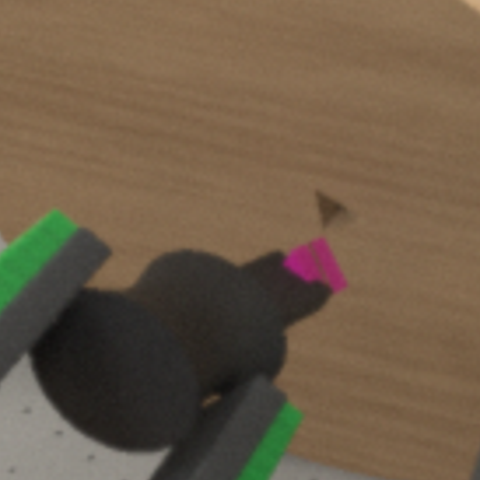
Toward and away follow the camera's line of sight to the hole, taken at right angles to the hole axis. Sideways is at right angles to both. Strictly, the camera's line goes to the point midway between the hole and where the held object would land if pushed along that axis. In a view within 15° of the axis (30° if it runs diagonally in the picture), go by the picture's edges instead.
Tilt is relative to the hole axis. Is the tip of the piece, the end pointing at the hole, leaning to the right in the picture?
Yes
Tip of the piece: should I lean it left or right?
Left.
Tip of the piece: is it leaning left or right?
Right.
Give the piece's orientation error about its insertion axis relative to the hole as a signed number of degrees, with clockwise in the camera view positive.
25°
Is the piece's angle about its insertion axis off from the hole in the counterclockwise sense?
No.
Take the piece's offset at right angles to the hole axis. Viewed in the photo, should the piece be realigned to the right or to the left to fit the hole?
Left
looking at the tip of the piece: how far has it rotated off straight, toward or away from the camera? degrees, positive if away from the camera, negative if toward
+30°
